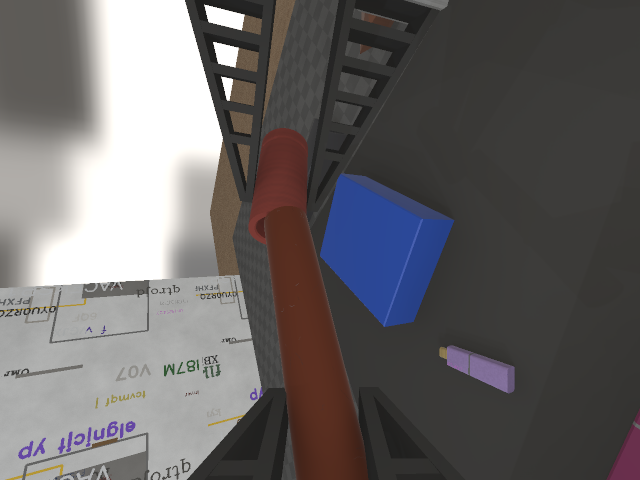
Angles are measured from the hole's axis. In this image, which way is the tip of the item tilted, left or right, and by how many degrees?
Left, 11 degrees
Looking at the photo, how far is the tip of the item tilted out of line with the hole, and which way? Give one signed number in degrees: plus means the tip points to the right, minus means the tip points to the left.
-11°
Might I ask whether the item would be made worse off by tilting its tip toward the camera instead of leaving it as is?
No
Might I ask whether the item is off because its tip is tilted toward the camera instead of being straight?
No
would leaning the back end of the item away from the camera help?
yes
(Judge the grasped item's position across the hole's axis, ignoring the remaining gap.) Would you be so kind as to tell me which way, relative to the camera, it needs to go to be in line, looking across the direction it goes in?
Away from the camera
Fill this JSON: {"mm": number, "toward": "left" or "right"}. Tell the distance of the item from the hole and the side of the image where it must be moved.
{"mm": 2, "toward": "left"}
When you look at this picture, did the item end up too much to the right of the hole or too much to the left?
right
